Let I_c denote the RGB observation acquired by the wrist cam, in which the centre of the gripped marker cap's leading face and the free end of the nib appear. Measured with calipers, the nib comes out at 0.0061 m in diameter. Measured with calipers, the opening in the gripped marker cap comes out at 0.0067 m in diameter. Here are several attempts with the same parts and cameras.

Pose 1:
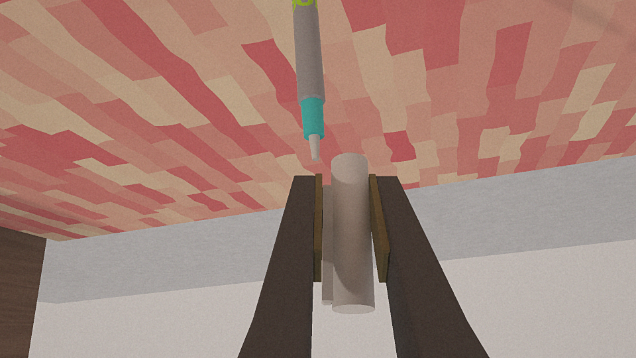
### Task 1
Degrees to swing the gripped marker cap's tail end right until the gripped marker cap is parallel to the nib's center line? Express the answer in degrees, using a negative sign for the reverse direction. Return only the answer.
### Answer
3.9
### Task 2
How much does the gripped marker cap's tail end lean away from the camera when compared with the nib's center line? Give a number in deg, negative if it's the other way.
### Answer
-7.8
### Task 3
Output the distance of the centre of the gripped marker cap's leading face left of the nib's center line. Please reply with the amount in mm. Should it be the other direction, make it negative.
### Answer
-8.6
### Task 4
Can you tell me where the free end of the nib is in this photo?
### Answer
(315, 159)

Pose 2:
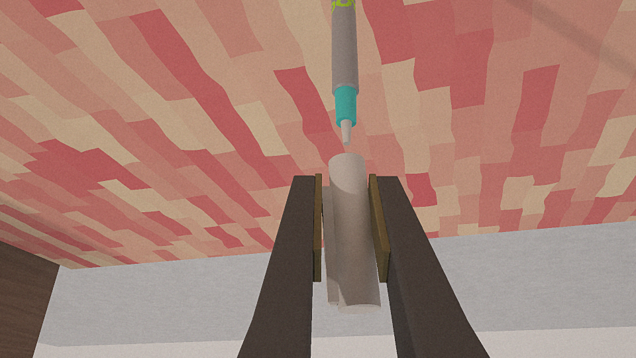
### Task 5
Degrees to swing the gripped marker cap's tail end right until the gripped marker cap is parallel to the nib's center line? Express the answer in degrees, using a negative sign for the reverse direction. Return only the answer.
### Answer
-3.2
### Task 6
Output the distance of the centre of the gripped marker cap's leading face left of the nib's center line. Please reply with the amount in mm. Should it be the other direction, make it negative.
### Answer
0.2
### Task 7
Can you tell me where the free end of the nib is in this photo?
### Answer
(346, 143)

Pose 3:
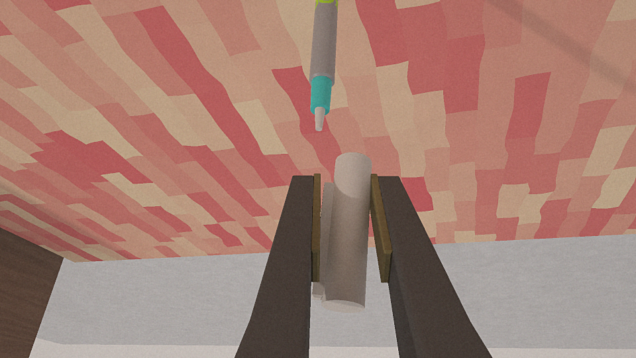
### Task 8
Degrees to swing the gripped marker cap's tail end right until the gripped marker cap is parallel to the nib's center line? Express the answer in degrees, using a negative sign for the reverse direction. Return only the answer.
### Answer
2.9
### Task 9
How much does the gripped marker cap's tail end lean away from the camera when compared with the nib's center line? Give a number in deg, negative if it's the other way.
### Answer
-1.4
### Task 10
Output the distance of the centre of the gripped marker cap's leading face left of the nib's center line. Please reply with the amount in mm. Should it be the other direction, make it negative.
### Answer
-9.7
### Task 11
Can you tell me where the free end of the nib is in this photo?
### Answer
(318, 129)

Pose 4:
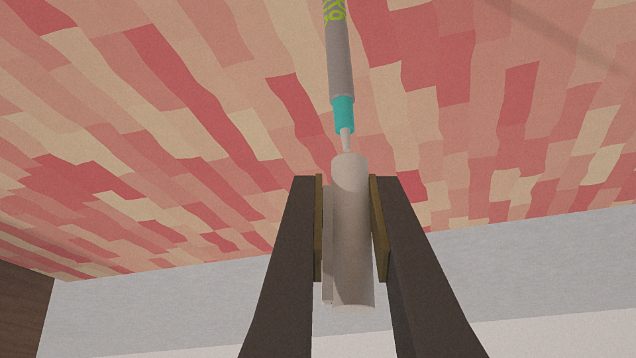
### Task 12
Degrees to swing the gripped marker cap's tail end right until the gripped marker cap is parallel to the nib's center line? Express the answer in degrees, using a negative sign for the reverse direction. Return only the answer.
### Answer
3.0
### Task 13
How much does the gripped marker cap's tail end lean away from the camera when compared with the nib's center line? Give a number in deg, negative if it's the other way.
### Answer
-0.3
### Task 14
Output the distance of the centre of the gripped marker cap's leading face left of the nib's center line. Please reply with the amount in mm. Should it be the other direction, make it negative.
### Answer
-0.4
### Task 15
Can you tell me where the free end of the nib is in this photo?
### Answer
(346, 150)

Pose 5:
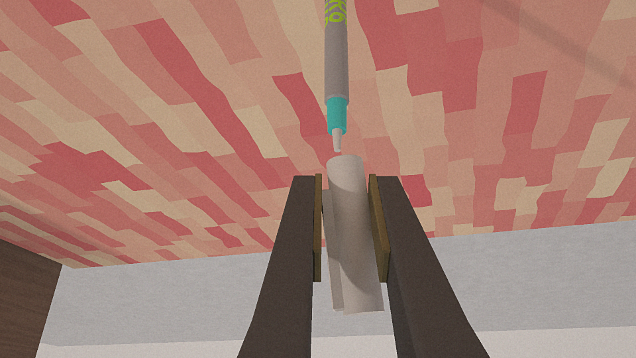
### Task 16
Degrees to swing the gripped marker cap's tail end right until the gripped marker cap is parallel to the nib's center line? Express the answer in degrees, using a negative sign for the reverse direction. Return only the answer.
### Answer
-5.8
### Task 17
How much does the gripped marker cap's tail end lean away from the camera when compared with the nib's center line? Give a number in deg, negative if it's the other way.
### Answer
8.5
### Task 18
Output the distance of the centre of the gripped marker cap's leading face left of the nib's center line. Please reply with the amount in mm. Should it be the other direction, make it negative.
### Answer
-1.8
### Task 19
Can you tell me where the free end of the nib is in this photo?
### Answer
(337, 150)

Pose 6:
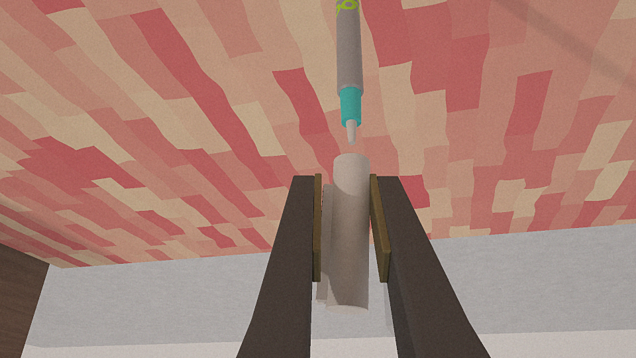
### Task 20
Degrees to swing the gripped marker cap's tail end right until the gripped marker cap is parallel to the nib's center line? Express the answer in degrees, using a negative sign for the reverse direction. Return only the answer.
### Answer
3.3
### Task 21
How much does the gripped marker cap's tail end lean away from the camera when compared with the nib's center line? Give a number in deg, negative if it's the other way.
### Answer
1.1
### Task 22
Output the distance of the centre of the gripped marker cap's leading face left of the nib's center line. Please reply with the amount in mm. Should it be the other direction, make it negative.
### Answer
0.2
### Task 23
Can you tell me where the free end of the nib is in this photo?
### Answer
(352, 143)
